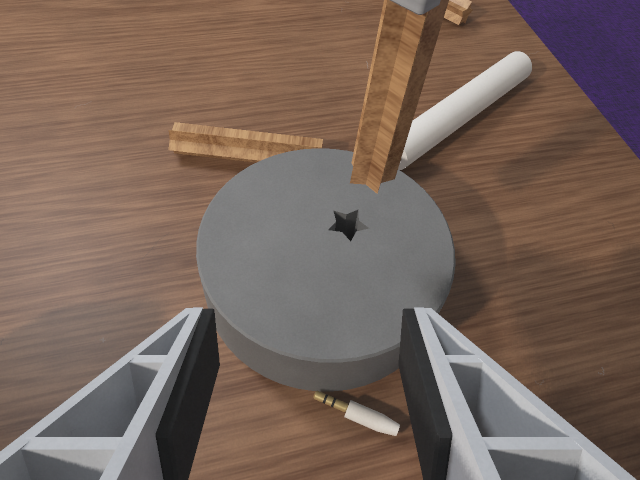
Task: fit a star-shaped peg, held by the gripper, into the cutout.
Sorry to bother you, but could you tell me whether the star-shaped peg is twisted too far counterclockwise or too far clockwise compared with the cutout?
Counterclockwise
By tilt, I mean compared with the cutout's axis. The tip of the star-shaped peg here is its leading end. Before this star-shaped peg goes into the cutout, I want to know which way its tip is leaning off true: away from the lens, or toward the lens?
Toward the lens
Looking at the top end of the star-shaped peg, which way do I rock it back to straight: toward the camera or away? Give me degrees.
Toward the camera, 2.6°
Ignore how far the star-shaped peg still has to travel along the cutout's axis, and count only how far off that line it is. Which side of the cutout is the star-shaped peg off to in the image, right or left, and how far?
Right, 5.2 mm
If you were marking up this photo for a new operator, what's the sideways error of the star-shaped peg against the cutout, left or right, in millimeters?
Right, 5.2 mm
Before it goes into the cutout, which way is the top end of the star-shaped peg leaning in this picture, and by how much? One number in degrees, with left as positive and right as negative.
-1.9°
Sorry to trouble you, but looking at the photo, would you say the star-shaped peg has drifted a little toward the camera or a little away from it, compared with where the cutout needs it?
toward
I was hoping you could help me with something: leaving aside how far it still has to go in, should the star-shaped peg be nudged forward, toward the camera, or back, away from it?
back
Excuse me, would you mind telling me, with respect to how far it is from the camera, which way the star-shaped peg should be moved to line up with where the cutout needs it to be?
Farther from the camera
